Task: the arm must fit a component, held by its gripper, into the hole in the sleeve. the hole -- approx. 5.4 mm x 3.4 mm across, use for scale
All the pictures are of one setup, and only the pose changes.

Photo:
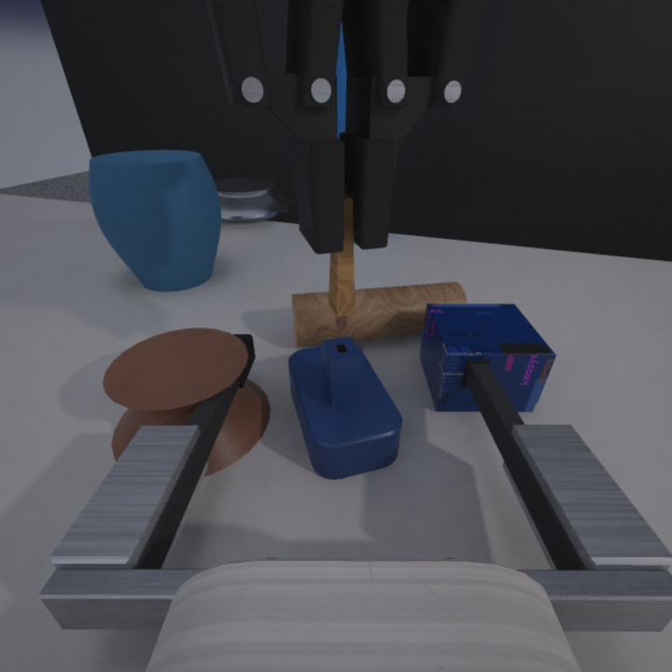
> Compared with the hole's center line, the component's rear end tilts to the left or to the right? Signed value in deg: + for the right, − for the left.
0.0
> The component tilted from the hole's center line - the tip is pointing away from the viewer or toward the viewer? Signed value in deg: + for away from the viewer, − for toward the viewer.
0.0
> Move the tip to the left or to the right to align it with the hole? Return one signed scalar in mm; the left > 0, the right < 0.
0.0

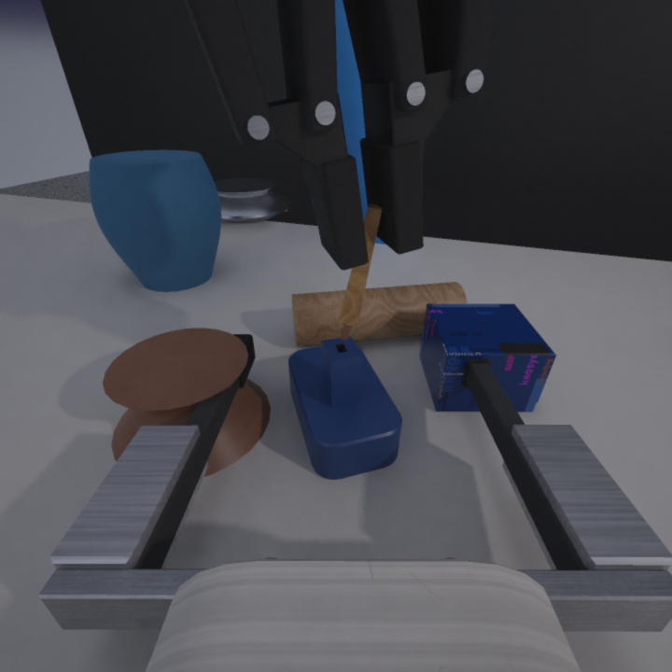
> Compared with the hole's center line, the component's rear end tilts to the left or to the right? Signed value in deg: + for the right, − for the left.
+10.8
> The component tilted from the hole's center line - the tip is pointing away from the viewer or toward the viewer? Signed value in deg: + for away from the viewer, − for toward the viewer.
-3.1
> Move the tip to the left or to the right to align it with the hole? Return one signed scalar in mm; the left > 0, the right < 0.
+1.2

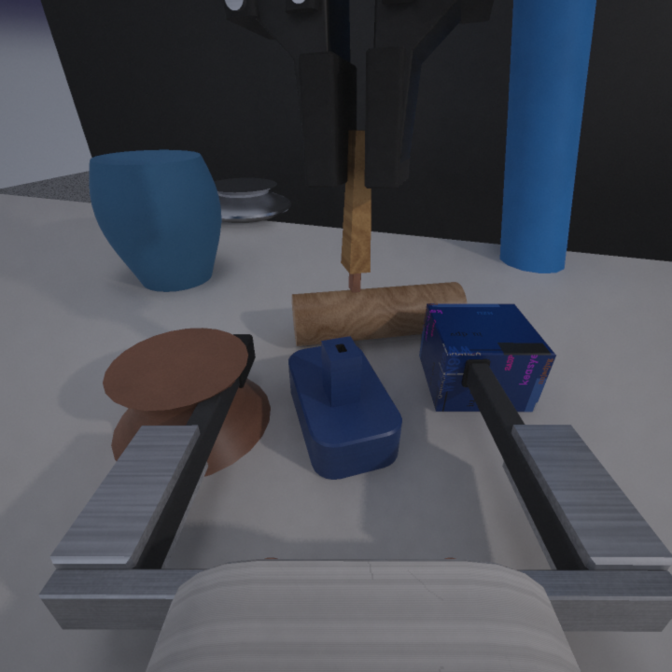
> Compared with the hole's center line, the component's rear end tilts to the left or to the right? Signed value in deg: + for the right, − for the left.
+0.4
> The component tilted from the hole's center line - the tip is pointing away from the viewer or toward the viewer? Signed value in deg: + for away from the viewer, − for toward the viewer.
-3.3
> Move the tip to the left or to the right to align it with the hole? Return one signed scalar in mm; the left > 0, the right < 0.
+4.2

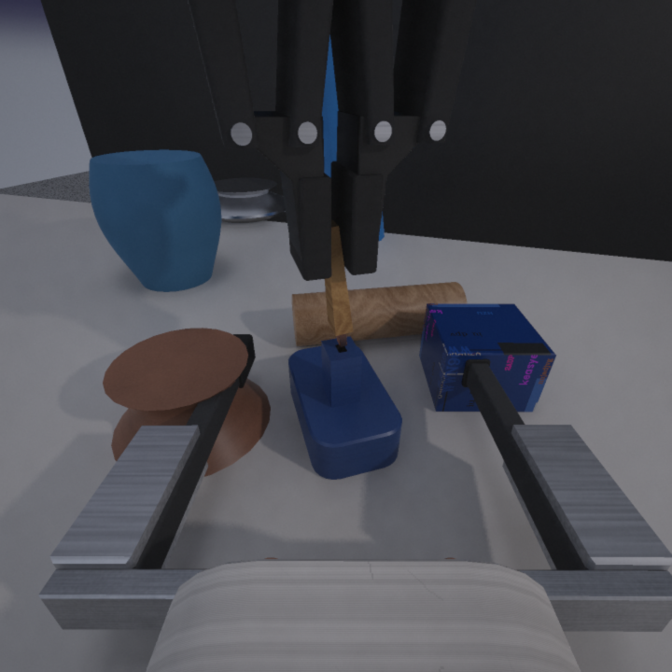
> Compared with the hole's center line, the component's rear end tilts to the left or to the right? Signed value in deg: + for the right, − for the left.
-5.5
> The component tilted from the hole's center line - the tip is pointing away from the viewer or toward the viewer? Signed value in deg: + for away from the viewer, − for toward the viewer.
+1.9
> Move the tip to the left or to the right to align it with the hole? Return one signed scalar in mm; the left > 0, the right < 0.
+0.3

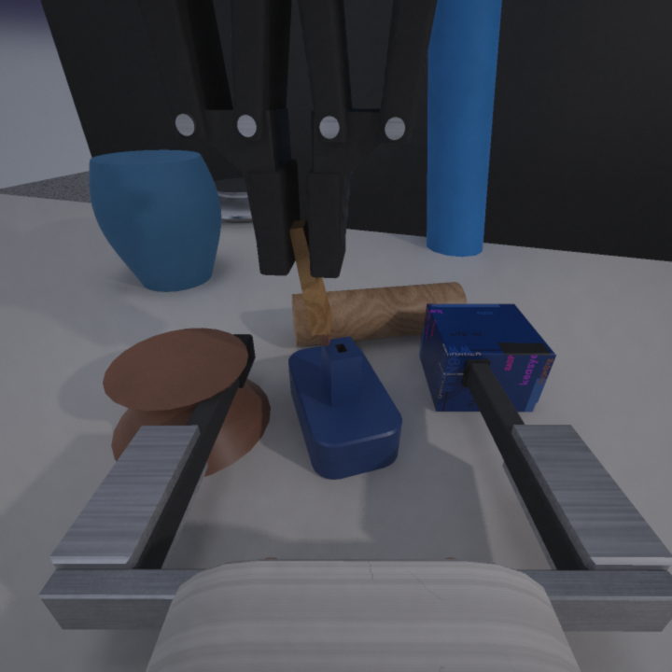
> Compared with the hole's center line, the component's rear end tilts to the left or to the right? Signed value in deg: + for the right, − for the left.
-9.8
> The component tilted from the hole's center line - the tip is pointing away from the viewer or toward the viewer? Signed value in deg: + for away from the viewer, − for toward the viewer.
+3.6
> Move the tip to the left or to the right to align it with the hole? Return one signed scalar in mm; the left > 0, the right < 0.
-5.5

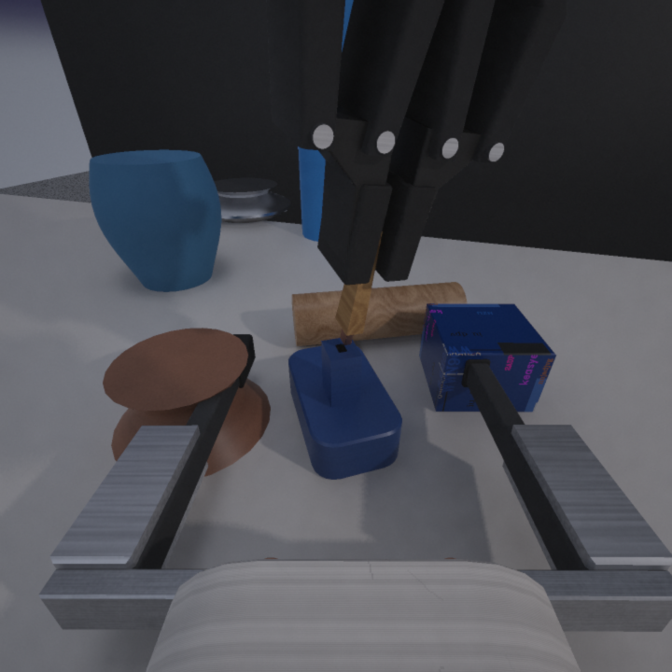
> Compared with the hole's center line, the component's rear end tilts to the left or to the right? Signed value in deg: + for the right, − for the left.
+9.2
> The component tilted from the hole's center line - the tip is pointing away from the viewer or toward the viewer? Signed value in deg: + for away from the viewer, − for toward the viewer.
+6.1
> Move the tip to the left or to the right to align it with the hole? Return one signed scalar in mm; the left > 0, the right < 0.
+1.5

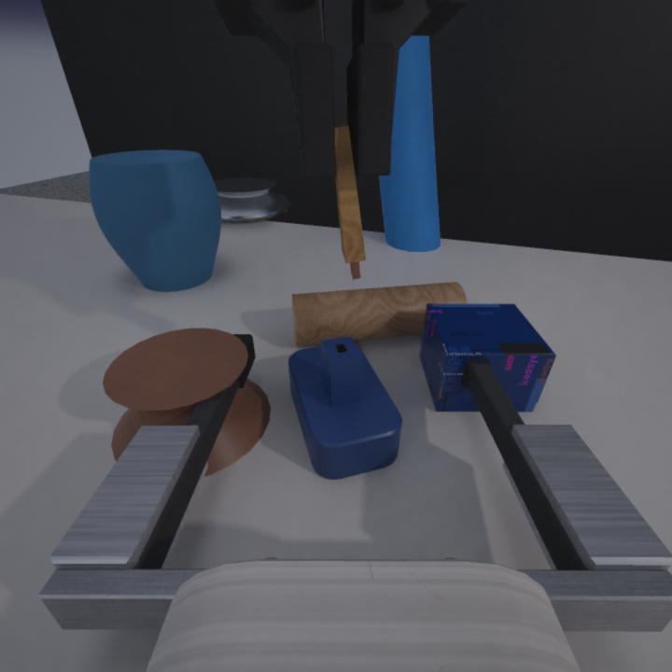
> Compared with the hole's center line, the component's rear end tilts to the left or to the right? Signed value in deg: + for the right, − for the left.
-7.3
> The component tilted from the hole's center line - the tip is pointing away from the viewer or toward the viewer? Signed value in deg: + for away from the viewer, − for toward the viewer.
+3.1
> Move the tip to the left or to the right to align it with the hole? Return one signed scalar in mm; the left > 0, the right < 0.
+4.7

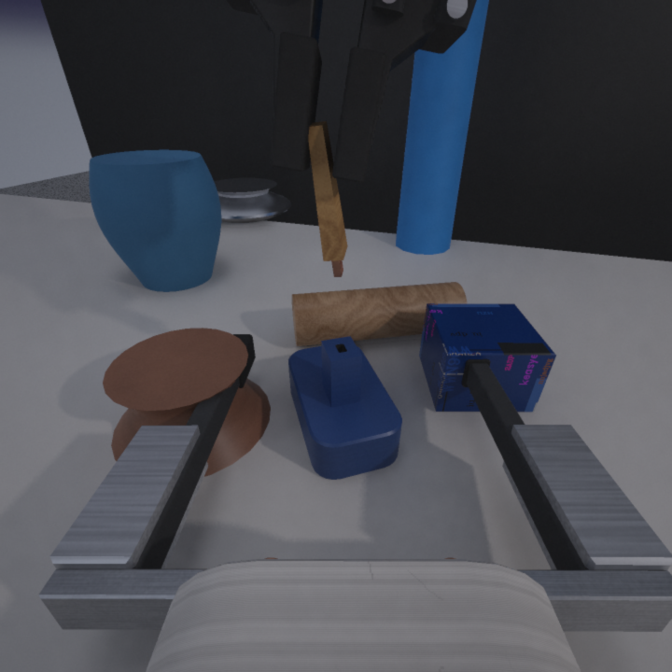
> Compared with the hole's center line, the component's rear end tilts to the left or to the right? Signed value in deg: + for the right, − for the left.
-7.6
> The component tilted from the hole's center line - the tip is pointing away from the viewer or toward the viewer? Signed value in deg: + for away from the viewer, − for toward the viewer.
+4.2
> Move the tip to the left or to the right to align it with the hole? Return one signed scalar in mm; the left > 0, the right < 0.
-1.0
